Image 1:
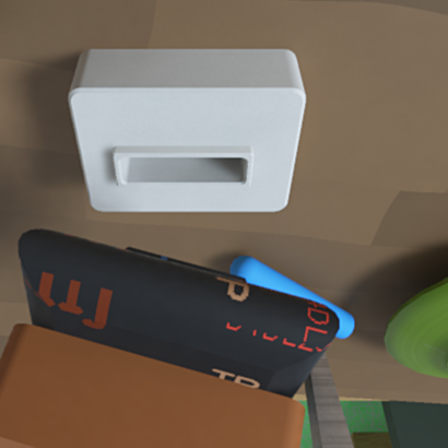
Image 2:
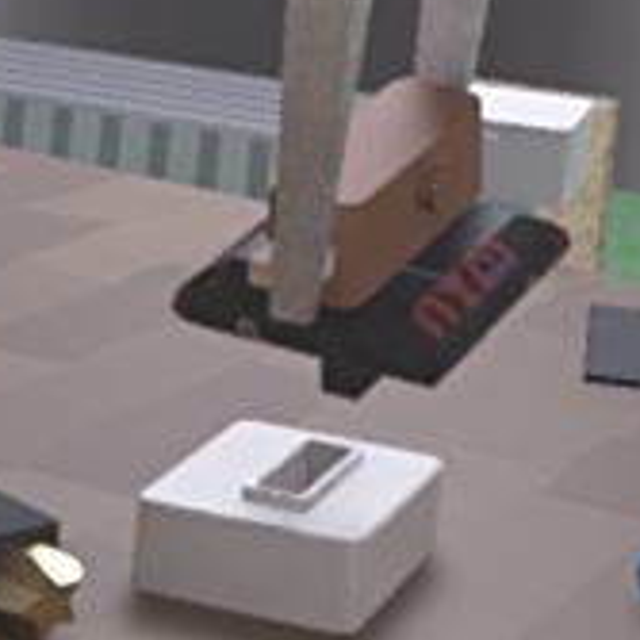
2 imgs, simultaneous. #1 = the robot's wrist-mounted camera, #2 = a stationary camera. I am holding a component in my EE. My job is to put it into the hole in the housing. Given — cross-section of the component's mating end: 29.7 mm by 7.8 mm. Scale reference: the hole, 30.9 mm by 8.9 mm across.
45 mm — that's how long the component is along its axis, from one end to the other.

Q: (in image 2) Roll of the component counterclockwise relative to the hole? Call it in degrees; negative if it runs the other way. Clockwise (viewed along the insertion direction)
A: -7
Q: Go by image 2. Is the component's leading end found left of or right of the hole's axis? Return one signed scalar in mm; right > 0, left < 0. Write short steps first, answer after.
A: Tip at (373, 363), hole at (305, 465)
Gap along the axis ≈ 21.2 mm
Pushed straight in, it lands at (363, 476)
Its miss has a component of 58.7 px right
Scale that way ≈ 5.43 px/mm
Offset = 58.7 / 5.43 = 10.8 mm
So: 10.8
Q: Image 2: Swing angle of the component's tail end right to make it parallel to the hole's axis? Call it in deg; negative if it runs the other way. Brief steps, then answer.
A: Tip at (373, 363)
30 mm back along its center line: (377, 213)
If it were straight, that would be at (388, 202)
The difference has a component of 10.1 px left
At about 5.52 px/mm, that's 10.1 / 5.52 = 1.8 mm
Its tail end leans asin(1.8 / 30) = 3° that way, so its tip points right
So: 3
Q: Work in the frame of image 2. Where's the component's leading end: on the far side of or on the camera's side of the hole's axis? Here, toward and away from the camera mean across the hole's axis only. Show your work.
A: Image 2: tip at (373, 363), hole at (305, 465)
Image 1: tip at (184, 270), hole at (183, 171)
Let g be the gap along the axis, d the offset away from image 2's camera, and s the offset to the right in image 2
s ≈ 10.8 mm
In image 2 it looks 19.2 mm out along the axis: 0.95 g + 0.31 d = 19.2
In image 1 it looks 0.8 mm across the axis (right is positive): 0.95 d + 0.32 s = 0.8
Solving: g = 21.1 mm, d = -2.8 mm
So: camera's side
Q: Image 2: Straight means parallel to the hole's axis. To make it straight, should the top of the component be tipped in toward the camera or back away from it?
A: It should be tipped 12 degrees back away from the camera.
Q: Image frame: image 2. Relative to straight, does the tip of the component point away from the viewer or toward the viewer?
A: away
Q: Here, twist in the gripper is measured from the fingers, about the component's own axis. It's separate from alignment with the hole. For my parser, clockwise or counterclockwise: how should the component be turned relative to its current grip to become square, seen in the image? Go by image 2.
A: counterclockwise
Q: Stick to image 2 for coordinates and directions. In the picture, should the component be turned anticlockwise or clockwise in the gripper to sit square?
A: anticlockwise
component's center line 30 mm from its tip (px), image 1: (148, 401)
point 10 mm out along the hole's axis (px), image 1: (182, 202)
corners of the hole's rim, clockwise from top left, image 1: (119, 159), (246, 159), (244, 183), (123, 183)
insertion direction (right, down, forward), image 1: [0.00, -0.68, 0.74]
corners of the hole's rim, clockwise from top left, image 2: (253, 484), (309, 438), (354, 447), (300, 494)
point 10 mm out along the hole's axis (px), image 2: (310, 412)
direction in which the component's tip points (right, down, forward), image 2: [-0.02, 0.96, 0.26]
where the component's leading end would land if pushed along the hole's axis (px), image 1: (185, 201)
